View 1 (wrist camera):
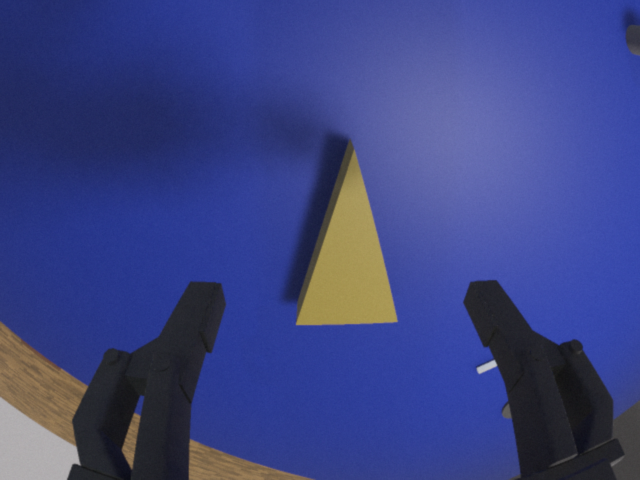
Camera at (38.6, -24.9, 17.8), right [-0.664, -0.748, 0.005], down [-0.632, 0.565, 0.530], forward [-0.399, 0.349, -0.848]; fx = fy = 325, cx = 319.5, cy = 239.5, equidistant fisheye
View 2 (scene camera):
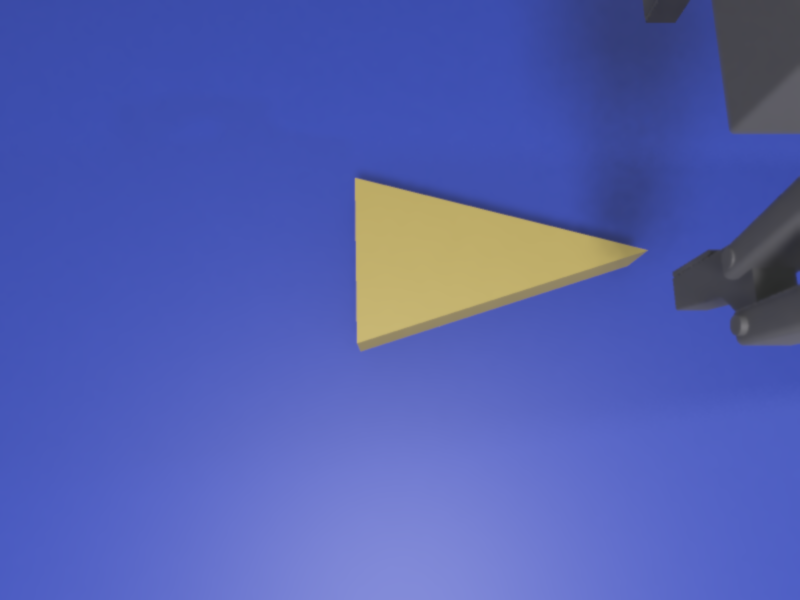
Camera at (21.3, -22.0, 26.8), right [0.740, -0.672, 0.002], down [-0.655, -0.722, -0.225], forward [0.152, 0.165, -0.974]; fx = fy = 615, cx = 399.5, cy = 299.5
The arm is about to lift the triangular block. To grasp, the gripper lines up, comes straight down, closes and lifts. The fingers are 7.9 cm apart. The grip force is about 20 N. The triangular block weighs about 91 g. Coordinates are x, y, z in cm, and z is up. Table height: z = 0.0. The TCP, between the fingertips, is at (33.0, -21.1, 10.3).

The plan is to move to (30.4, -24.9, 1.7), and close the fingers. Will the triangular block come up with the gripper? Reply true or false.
false

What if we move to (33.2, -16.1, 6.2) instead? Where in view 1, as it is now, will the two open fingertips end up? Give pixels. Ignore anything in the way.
(180, 285) and (340, 289)

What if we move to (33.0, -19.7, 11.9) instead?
(188, 347) and (445, 348)

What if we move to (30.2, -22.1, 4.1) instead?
(310, 233) and (461, 234)

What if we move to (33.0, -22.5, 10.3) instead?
(251, 271) and (499, 268)

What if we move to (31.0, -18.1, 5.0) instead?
(241, 276) and (395, 277)

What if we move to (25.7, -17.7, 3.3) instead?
(307, 312) and (429, 309)

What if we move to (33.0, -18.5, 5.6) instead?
(214, 253) and (382, 254)

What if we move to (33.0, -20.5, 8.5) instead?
(224, 270) and (436, 270)
